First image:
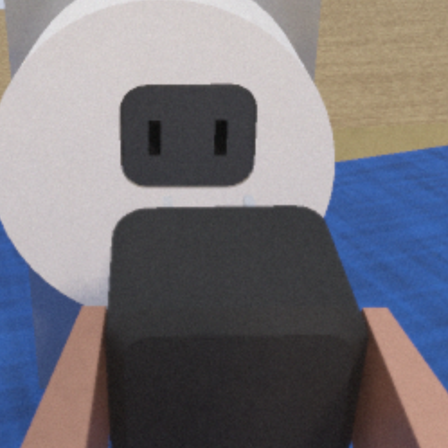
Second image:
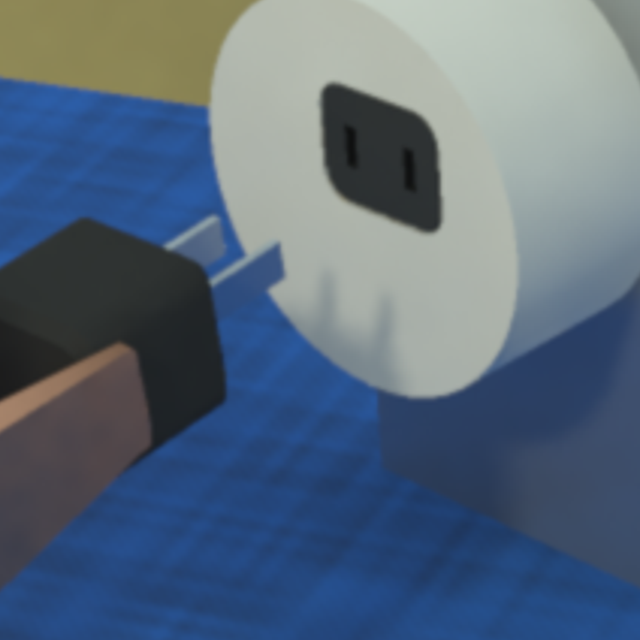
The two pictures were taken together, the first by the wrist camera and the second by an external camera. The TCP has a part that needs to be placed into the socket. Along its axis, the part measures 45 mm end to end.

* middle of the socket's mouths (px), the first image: (187, 137)
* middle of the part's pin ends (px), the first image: (206, 211)
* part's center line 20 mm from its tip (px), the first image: (216, 283)
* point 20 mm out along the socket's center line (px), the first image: (189, 177)
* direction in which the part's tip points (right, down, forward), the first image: [0.03, -0.54, 0.84]
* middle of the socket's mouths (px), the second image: (380, 158)
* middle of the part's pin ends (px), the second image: (250, 245)
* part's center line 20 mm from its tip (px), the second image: (154, 308)
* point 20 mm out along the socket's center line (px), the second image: (285, 205)
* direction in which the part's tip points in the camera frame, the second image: [0.66, -0.41, 0.63]
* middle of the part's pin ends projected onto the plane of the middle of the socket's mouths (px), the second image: (392, 174)
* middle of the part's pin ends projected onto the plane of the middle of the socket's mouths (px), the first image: (200, 147)

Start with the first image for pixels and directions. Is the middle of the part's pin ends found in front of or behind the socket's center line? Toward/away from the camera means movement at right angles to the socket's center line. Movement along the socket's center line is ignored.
behind

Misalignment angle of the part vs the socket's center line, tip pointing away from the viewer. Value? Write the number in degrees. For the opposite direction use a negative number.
-6

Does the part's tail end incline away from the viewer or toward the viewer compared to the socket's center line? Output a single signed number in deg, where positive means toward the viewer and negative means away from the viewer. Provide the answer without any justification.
-6

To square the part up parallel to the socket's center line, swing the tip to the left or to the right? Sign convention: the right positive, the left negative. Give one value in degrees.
+1

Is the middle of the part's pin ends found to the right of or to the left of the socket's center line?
right

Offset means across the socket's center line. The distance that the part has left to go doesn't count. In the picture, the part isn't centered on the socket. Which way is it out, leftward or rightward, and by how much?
Rightward, 2.4 mm
